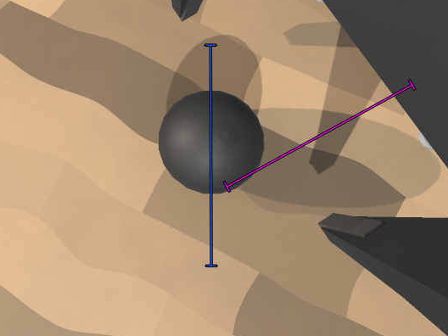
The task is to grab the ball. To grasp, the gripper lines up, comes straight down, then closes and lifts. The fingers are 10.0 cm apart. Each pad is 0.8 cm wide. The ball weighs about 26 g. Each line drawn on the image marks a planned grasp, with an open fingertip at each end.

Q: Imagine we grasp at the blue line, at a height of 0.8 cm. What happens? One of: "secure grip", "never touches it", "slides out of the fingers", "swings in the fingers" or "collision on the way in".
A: secure grip
